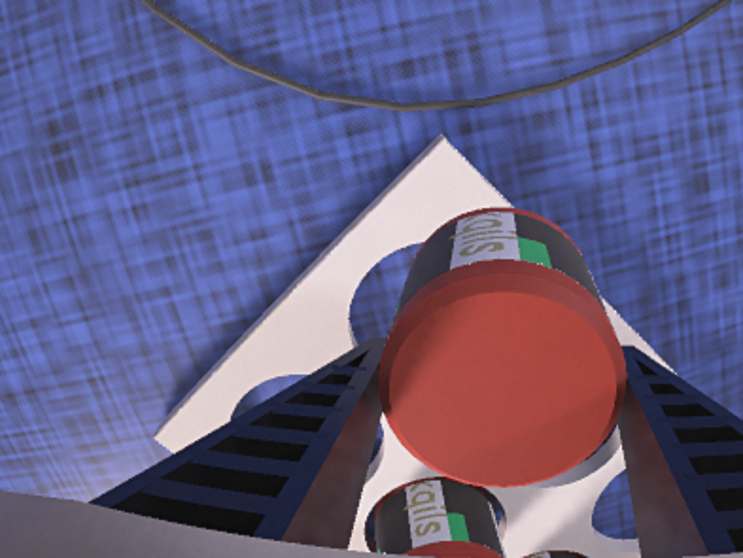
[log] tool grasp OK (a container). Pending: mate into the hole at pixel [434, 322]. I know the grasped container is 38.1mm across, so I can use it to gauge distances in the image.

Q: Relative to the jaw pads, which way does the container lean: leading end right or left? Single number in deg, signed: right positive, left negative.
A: -2
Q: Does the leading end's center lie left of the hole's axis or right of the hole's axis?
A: Right
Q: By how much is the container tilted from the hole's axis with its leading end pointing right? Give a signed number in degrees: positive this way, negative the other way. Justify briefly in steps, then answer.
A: Leading end at (498, 293)
30 mm back along its center line: (501, 360)
If it were straight, that would be at (532, 360)
The difference has a component of 29.6 px left
At about 6.03 px/mm, that's 29.6 / 6.03 = 4.9 mm
Its tail end leans asin(4.9 / 30) = 9° that way, so its leading end points right
=> 9
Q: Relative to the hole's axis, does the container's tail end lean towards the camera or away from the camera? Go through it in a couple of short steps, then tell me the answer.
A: Leading end at (498, 293)
30 mm back along its center line: (501, 360)
If it were straight, that would be at (532, 360)
The difference has a component of 9.3 px towards the camera
At about 5.15 px/mm, that's 9.3 / 5.15 = 1.8 mm
Its tail end leans asin(1.8 / 30) = 3° that way, so its leading end points away from the camera
=> Towards
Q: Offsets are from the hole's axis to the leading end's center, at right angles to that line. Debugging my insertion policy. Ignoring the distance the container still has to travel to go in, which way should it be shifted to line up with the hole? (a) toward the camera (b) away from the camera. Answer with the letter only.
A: b
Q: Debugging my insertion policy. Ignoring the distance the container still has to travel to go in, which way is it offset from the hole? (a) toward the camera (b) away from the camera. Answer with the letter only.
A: a
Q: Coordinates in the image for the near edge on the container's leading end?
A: (474, 217)
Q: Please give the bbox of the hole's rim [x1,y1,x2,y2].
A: [348, 241, 518, 396]
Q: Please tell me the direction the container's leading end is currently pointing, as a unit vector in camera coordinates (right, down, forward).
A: [0.01, -0.25, 0.97]
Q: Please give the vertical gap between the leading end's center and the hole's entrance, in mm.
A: 32.8 mm
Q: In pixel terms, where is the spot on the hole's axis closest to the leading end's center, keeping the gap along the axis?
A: (449, 385)
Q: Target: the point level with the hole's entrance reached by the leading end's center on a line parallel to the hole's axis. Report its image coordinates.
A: (474, 244)
